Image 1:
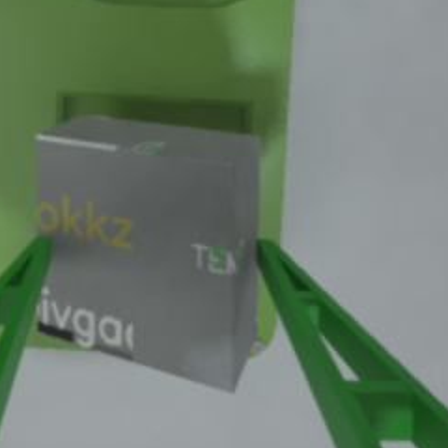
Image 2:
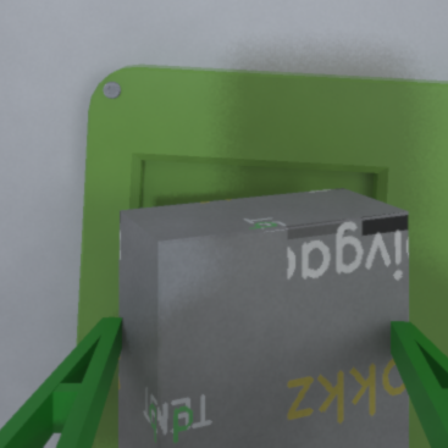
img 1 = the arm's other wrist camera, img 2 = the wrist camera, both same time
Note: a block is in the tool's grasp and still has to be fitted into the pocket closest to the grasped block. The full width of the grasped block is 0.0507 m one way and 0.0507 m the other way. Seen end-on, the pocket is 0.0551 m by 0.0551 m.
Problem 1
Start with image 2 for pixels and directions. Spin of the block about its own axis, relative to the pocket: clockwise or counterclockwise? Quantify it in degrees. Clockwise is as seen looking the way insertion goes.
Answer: 3° counterclockwise

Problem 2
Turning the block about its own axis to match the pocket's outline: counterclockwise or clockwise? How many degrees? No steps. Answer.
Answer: 3° clockwise
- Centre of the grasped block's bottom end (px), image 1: [165, 217]
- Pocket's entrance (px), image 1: [149, 193]
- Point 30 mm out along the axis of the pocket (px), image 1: [152, 235]
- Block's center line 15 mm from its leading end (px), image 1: [142, 240]
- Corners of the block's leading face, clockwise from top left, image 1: [82, 114], [260, 135], [258, 333], [83, 287]
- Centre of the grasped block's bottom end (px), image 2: [237, 321]
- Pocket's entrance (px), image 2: [253, 287]
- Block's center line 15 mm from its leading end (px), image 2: [271, 350]
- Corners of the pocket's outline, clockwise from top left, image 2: [140, 161], [379, 175], [366, 412], [127, 399]
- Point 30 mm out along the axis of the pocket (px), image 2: [257, 347]
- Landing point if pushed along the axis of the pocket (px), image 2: [237, 287]
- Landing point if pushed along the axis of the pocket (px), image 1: [162, 193]
